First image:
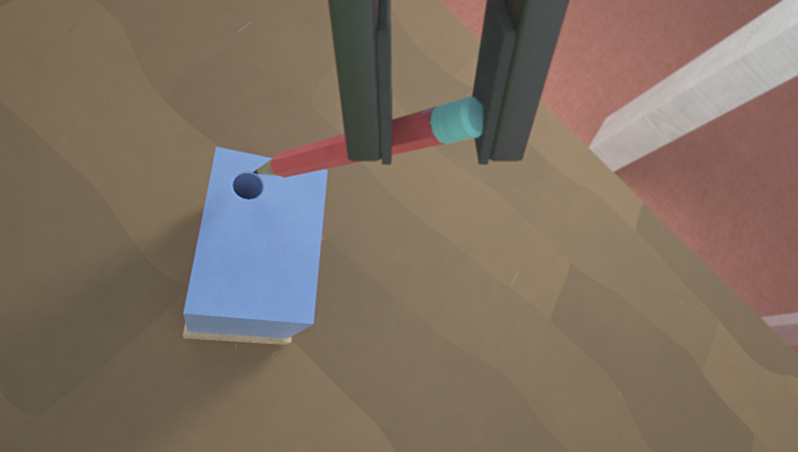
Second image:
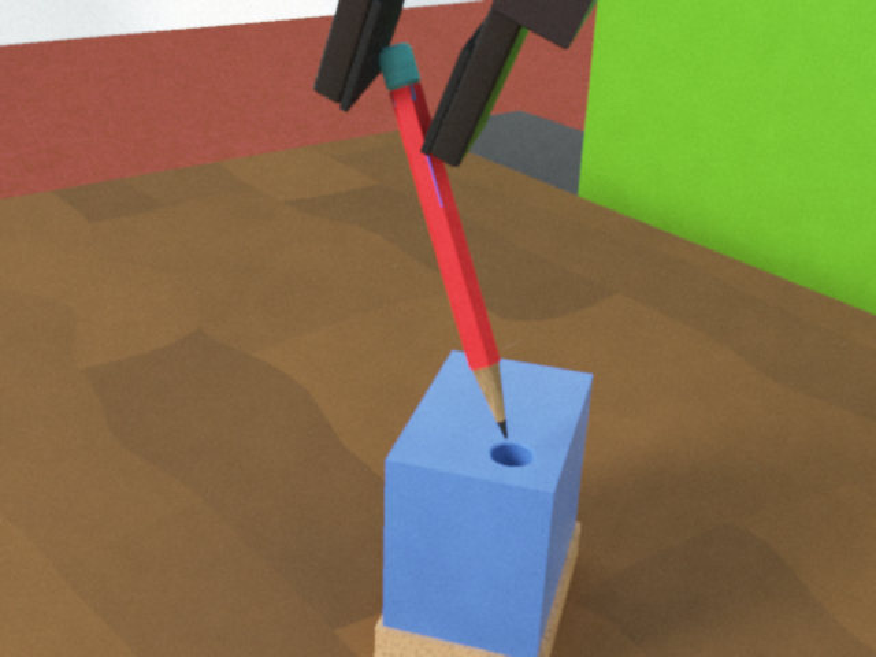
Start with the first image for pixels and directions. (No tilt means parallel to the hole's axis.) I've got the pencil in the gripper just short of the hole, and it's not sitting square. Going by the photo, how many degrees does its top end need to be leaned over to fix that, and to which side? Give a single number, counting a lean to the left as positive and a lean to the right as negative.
24°
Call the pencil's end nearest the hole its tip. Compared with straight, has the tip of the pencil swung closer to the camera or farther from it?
farther
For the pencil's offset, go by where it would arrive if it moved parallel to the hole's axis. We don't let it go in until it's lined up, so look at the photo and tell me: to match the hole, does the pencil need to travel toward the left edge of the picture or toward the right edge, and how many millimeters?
Toward the left edge, 1.0 mm
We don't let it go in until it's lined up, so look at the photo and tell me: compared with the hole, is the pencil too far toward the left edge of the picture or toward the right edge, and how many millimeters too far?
Toward the right edge, 1.0 mm
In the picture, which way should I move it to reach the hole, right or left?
left
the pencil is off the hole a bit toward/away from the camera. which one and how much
away, 3.0 mm
